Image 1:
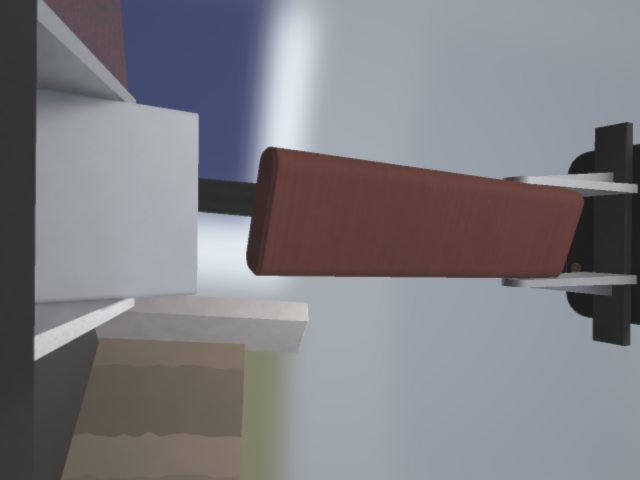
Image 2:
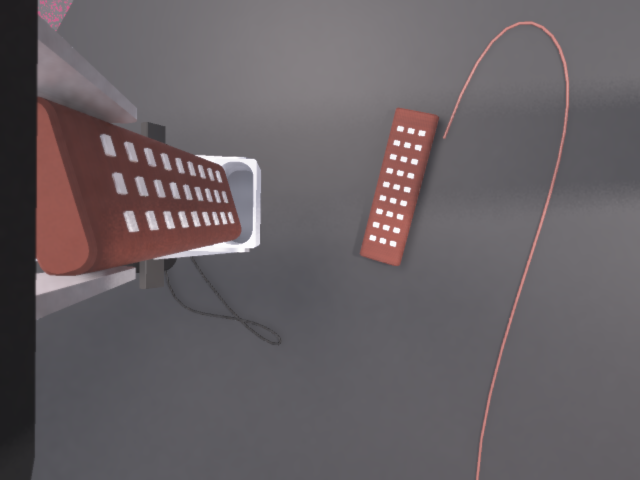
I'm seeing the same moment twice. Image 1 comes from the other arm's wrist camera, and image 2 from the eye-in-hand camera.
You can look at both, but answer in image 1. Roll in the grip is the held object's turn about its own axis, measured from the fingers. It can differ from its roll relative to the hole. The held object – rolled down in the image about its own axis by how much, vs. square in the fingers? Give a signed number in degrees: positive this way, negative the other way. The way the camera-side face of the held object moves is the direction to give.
+17.1
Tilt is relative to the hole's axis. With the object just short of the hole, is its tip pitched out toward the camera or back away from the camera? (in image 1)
Back away from the camera
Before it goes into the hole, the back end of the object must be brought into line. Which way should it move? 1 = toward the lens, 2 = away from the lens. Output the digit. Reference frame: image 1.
2
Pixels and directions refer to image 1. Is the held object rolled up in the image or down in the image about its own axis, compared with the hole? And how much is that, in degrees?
17.3° down
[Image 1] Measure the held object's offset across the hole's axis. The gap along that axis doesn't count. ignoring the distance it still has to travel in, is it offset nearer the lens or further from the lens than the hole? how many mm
nearer the lens, 4.5 mm
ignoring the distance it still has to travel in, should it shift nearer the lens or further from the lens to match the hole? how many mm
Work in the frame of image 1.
further from the lens, 4.5 mm
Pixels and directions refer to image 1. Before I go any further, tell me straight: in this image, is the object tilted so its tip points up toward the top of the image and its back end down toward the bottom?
Yes
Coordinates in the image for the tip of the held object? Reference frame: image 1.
[258, 211]
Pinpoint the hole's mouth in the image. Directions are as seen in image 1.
[183, 206]
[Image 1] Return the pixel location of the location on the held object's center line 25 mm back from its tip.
[335, 217]
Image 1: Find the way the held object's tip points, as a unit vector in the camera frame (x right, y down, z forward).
[-0.88, -0.04, -0.47]
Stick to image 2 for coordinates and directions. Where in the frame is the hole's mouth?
[235, 203]
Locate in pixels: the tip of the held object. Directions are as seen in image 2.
[220, 202]
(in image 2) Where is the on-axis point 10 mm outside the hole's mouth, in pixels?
[232, 202]
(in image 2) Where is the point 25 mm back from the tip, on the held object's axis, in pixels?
[204, 201]
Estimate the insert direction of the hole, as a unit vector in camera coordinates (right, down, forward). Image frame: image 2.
[-0.06, -0.02, 1.00]
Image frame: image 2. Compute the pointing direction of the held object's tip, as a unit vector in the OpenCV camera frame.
[0.06, -0.05, 1.00]
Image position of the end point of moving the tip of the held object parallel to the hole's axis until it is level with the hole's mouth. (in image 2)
[226, 204]
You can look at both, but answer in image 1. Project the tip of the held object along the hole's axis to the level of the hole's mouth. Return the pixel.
[188, 208]
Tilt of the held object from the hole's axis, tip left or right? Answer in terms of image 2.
right
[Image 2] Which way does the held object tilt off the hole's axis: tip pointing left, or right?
right
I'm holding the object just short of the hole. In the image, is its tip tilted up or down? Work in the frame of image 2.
Up
